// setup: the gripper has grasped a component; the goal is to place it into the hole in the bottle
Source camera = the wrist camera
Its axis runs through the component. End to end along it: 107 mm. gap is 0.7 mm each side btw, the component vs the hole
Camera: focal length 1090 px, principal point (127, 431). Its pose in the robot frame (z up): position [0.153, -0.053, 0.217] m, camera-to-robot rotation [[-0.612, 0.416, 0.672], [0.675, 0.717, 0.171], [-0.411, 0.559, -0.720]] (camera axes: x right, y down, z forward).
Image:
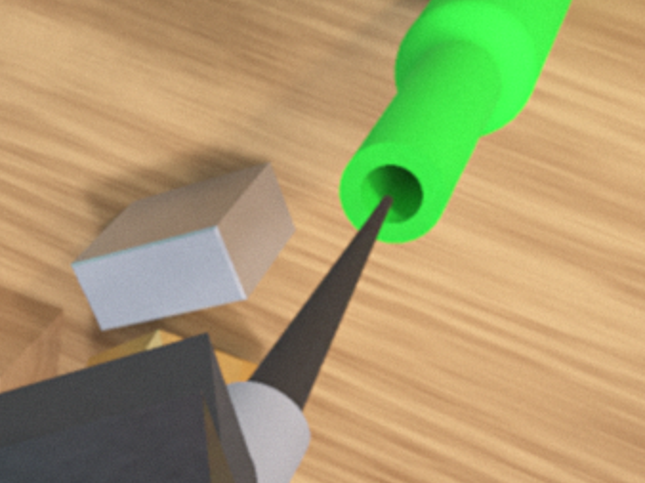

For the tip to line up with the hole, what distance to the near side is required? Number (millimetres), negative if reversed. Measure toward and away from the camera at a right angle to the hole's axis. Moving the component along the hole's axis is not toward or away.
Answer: -3.8
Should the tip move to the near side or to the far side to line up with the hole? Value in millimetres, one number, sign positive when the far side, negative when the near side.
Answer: 3.8
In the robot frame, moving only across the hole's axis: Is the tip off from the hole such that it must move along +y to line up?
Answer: yes
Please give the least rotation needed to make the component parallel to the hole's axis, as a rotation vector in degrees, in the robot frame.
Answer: [3, -6, 0]
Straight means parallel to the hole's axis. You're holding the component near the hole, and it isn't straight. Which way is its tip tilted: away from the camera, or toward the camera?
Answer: toward
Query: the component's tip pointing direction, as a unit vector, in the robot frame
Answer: [-0.11, -0.05, -0.99]
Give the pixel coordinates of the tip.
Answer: (387, 200)
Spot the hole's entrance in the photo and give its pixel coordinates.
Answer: (391, 194)
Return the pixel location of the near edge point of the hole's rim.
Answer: (406, 168)
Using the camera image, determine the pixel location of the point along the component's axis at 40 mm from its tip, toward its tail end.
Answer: (261, 419)
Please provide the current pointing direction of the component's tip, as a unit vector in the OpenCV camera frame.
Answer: [0.44, -0.64, 0.63]
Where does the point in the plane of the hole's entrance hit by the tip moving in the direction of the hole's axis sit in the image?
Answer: (406, 168)
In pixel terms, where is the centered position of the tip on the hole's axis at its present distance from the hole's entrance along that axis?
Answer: (372, 226)
